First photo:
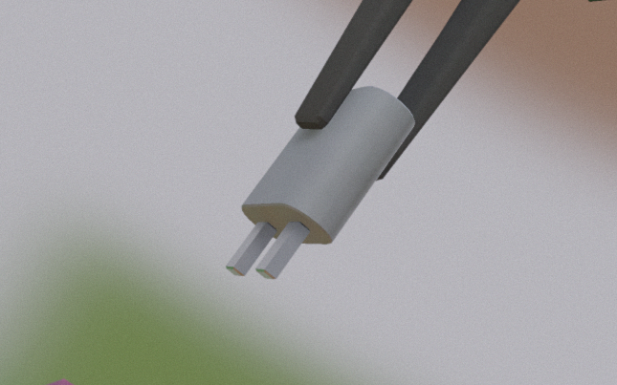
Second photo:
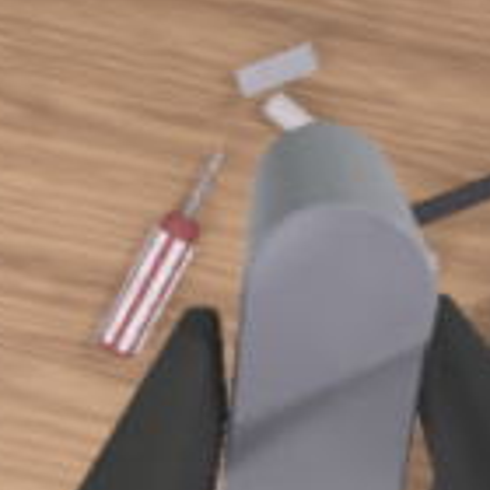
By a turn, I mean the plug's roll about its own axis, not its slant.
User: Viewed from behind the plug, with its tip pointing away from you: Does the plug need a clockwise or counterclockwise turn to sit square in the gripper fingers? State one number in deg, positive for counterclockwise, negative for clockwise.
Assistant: 9.9
